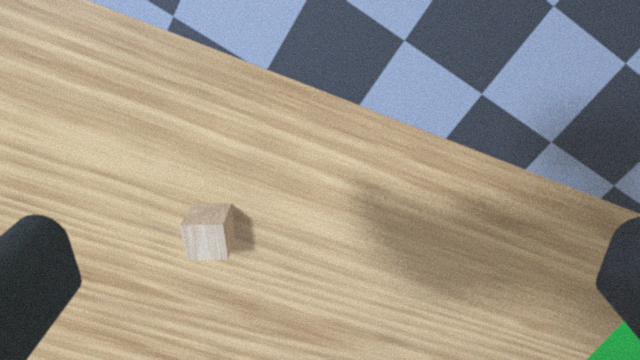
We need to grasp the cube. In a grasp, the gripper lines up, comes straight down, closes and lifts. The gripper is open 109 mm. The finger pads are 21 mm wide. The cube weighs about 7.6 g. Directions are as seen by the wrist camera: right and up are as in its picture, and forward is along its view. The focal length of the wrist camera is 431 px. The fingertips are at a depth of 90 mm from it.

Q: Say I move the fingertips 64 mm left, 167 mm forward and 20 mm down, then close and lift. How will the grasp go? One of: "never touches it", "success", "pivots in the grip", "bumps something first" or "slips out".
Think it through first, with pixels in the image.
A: Open fingertips: [127, 238] and [309, 239]
Their height above the table: 7 mm
Way in: clear.
The fingers overlap it by 17 mm from their tips.
Width at the pads: 23 mm
Once gripped, the pads press on it head-on.
Weight: about 7.6 g
Center of mass: [209, 231], 8 mm horizontally from the middle of where it's gripped
The pads can hold that.
Answer: success

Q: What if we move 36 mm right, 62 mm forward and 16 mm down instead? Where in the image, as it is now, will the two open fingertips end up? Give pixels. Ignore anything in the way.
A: [279, 267] and [589, 268]

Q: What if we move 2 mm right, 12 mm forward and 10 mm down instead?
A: [117, 285] and [577, 286]
